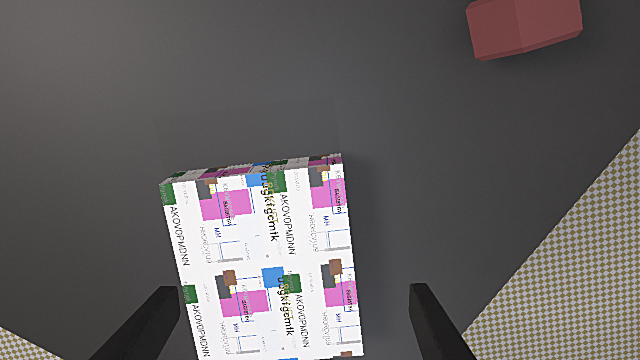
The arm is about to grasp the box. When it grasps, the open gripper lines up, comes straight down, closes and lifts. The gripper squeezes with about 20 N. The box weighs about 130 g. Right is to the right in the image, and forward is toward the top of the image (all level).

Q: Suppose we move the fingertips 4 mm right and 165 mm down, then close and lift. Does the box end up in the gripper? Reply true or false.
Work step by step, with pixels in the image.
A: Open fingertips: [270, 163] and [366, 161]
Their height above the table: 16 mm
Way in: a finger hits the box at [262, 175].
Answer: false

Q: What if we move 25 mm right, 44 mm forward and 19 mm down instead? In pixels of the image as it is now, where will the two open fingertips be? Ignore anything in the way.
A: [274, 129] and [492, 125]

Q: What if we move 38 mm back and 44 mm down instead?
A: [224, 325] and [382, 324]

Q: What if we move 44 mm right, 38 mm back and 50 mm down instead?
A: [337, 318] and [491, 317]
